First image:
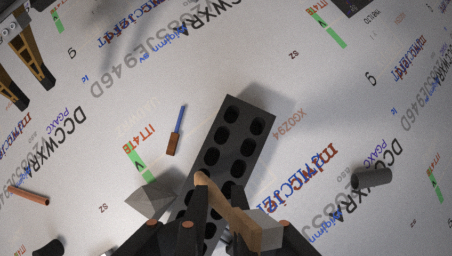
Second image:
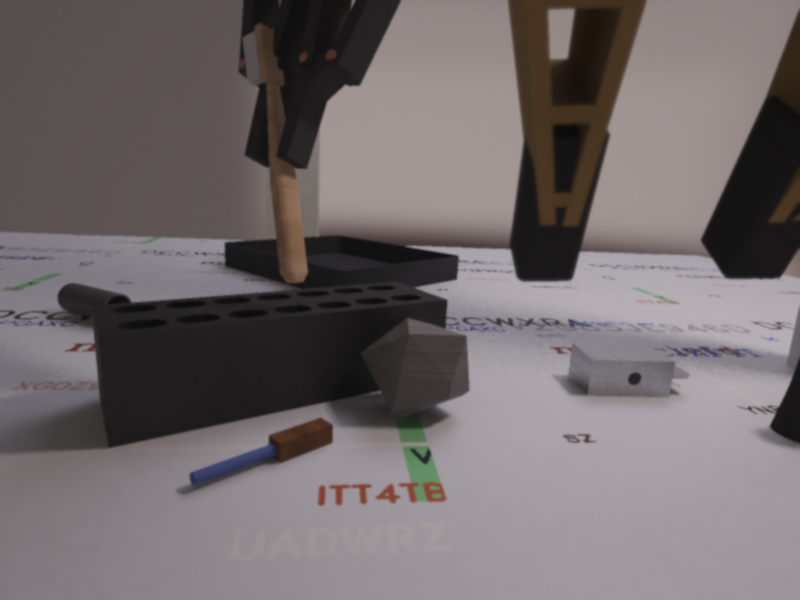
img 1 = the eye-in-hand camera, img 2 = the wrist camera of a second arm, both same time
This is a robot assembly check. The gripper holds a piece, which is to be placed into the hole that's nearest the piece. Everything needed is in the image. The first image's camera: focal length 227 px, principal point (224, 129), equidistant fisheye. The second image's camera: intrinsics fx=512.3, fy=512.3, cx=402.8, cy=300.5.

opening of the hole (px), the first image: (201, 177)
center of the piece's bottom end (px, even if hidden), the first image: (198, 178)
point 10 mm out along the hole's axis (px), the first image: (200, 178)
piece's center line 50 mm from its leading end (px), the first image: (212, 194)
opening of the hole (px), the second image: (293, 309)
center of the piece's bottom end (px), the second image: (295, 282)
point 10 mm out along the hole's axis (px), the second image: (293, 287)
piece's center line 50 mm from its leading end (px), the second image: (282, 172)
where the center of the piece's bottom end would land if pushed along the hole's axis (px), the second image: (295, 309)
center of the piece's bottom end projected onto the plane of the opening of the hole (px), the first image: (200, 177)
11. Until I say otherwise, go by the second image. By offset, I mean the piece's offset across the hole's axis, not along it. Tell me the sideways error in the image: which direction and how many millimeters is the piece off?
Right, 0.8 mm
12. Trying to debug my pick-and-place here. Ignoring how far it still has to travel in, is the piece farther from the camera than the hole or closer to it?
Closer
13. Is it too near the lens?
Yes
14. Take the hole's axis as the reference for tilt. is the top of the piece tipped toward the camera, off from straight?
no
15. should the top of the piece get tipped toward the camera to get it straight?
yes
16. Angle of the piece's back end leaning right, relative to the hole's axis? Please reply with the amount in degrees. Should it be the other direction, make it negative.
-6
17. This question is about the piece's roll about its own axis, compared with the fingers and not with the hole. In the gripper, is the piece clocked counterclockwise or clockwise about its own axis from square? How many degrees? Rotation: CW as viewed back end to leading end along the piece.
clockwise, 1 degree
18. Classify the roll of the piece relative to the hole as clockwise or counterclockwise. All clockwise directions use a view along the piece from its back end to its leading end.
counterclockwise
